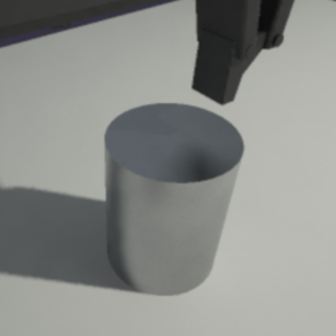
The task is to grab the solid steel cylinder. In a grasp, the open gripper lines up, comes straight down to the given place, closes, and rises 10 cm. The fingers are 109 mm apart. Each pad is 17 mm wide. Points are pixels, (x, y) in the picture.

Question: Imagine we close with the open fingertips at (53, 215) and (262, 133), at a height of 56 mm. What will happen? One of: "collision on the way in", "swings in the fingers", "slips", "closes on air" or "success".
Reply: success
